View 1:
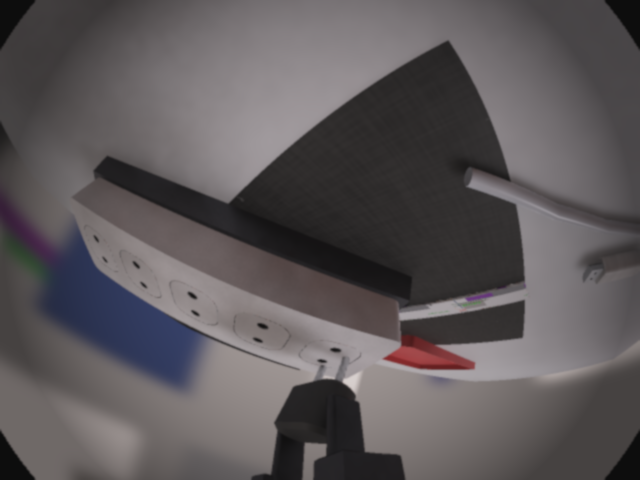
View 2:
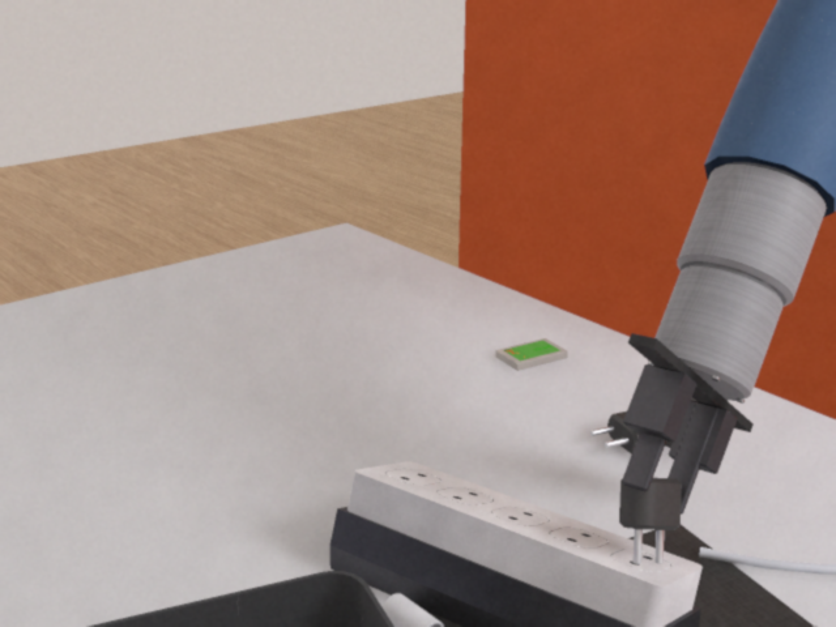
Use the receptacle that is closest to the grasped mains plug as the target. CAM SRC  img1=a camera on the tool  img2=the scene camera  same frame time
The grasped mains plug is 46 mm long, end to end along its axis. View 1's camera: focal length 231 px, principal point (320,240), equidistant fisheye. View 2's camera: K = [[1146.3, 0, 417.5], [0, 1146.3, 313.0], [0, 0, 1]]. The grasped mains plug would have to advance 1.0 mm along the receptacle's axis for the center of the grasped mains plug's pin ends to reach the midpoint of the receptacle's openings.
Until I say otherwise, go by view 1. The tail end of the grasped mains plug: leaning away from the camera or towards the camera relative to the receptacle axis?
towards
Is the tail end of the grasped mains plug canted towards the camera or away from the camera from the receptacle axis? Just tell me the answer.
towards
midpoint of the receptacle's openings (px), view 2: (641,560)
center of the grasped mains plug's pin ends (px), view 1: (334,362)
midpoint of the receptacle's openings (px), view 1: (328,356)
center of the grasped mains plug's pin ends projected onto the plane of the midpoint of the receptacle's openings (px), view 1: (334,361)
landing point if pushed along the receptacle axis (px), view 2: (647,565)
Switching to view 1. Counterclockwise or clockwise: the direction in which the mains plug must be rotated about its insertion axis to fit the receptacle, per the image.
counterclockwise
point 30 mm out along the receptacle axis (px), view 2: (653,507)
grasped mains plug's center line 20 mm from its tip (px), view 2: (649,525)
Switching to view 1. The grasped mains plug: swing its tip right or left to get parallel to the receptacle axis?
left
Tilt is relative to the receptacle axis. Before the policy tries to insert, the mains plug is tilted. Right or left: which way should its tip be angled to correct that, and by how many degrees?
Left, 11 degrees
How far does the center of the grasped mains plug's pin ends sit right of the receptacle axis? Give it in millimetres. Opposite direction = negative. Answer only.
+3.7
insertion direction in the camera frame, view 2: [-0.20, 0.97, 0.10]
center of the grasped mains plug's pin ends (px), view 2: (648,563)
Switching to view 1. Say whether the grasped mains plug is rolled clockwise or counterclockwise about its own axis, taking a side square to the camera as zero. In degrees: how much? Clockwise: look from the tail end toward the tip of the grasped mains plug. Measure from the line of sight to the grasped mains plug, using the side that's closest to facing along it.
32° clockwise
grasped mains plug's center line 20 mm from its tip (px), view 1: (322,392)
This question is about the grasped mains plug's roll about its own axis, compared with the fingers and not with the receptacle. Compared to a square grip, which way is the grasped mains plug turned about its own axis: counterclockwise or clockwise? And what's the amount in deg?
10° clockwise
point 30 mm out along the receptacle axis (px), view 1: (319,409)
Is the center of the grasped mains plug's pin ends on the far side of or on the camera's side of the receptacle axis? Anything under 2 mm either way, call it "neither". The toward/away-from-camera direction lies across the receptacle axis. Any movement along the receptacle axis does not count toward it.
far side
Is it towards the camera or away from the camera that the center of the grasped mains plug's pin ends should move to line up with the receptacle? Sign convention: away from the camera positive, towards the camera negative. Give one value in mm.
-6.2
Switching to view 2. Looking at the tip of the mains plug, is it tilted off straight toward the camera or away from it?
Toward
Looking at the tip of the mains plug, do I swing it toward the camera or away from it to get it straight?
Away
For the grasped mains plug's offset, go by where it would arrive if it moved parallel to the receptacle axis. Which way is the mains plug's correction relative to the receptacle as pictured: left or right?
Left
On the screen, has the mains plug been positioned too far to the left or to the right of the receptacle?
It has been positioned too far to the right.
